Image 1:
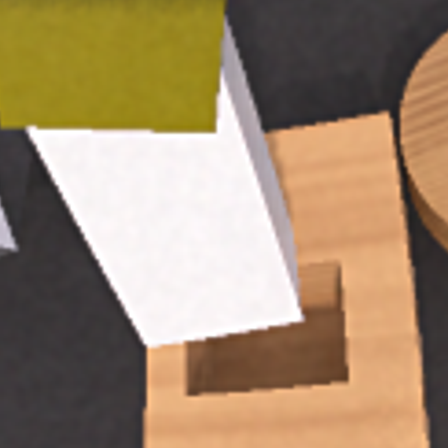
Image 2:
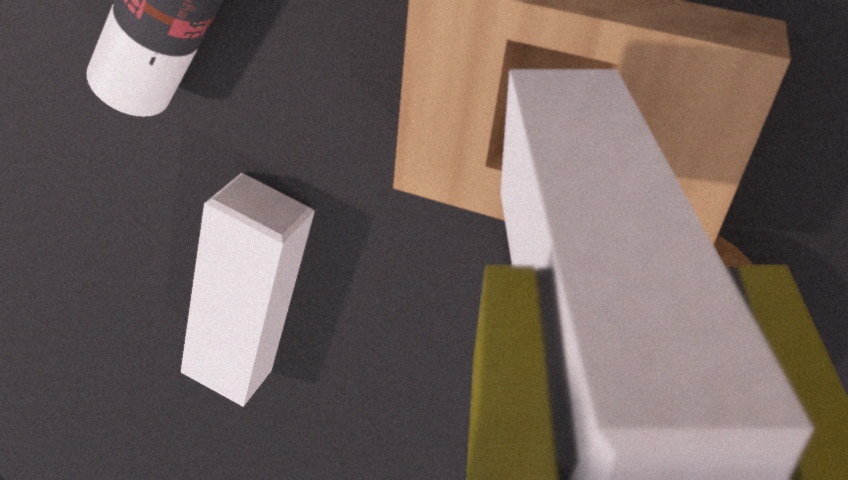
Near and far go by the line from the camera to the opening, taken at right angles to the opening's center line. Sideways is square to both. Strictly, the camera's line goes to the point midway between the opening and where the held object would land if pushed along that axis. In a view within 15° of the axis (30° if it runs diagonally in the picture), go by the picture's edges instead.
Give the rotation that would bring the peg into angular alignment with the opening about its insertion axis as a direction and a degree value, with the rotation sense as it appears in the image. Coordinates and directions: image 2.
clockwise 6 deg
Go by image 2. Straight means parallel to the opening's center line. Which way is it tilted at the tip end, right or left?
left
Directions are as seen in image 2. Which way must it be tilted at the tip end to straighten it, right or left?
right
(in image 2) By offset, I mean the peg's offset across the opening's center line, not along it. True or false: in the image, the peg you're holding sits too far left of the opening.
False
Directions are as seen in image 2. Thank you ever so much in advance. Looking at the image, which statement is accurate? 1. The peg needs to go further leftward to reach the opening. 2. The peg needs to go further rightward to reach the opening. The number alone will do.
1
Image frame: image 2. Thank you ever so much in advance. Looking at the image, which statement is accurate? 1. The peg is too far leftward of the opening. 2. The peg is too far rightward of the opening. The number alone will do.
2
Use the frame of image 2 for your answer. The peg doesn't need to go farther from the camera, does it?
Yes, it does.
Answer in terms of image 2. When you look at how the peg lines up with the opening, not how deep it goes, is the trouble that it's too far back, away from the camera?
No
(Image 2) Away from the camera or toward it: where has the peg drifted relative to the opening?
Toward it
